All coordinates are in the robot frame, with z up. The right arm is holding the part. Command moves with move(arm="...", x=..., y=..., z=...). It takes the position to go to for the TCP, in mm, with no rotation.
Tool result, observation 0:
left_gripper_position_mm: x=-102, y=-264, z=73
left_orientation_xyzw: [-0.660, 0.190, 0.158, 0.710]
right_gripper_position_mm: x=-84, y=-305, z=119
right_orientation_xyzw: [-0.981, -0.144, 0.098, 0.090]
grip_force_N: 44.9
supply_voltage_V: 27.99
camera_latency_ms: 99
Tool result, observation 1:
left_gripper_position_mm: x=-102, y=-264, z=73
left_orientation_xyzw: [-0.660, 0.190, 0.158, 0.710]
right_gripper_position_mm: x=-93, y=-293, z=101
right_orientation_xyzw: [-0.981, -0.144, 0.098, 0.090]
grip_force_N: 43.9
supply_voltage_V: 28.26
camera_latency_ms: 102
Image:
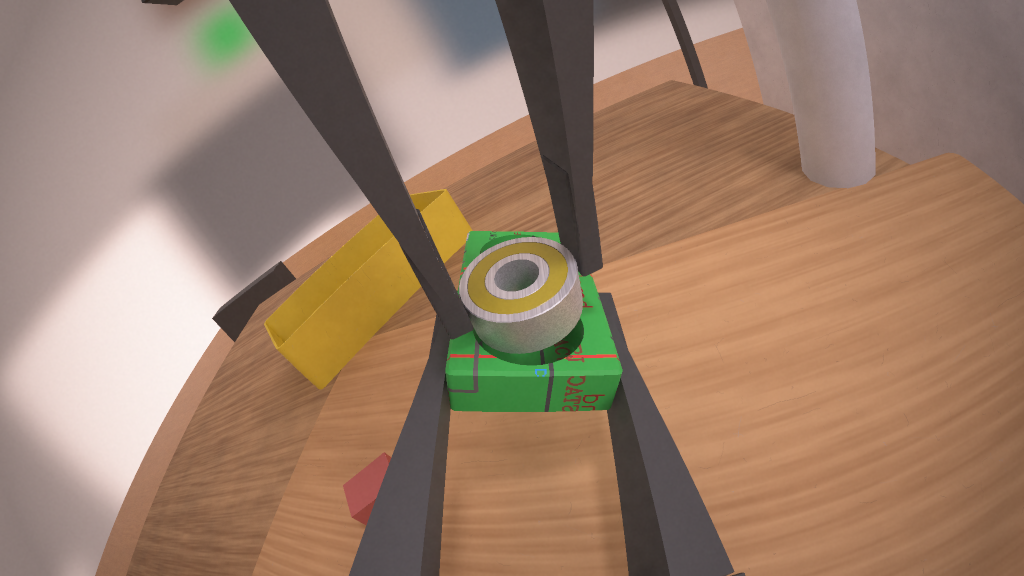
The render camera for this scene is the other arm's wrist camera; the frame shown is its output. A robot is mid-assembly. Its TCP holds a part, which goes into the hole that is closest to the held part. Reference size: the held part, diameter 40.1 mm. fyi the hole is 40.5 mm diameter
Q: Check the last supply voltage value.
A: 28.26 V
